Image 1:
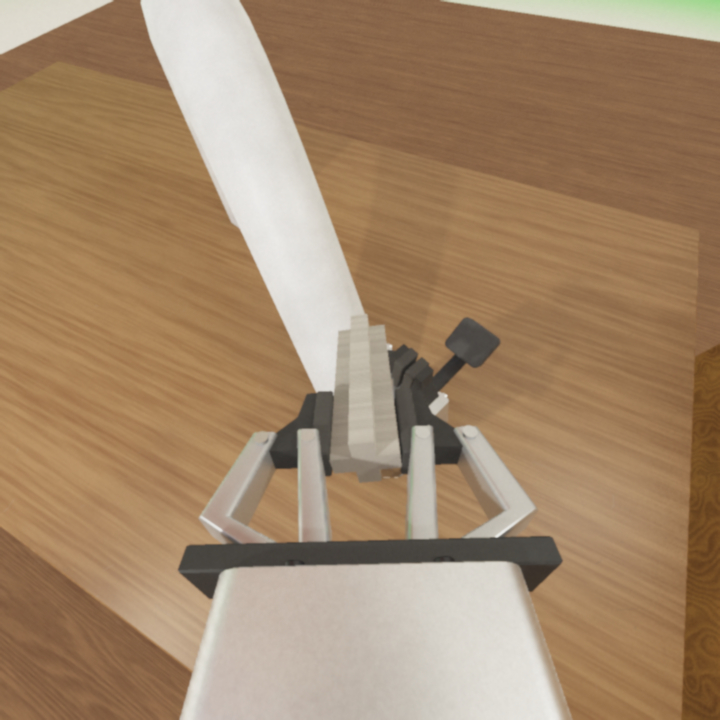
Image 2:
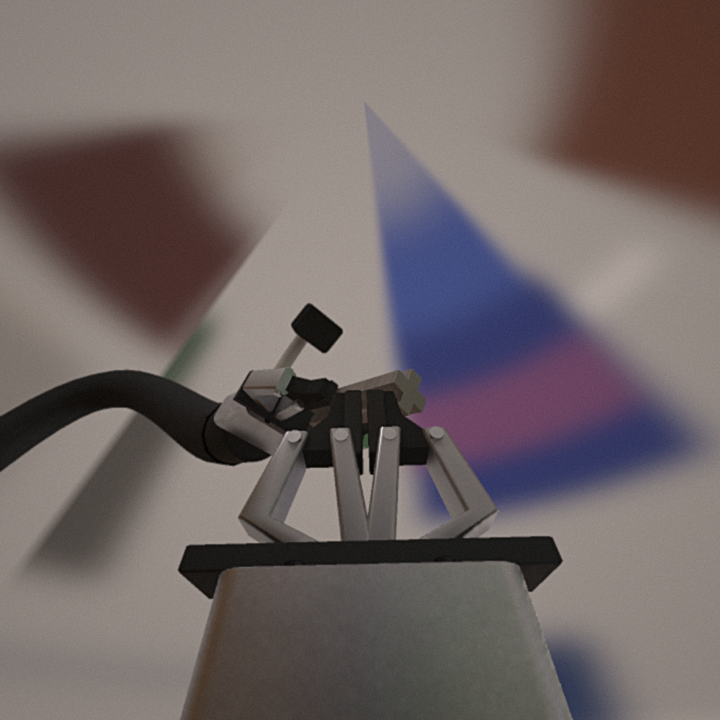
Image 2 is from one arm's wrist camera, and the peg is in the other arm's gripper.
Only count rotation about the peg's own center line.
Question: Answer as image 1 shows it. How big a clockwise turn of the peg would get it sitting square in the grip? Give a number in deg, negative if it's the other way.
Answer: 7
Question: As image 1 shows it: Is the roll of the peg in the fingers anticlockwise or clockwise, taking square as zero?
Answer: Anticlockwise
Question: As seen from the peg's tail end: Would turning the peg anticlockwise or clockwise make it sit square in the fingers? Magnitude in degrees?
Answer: Clockwise, 7°
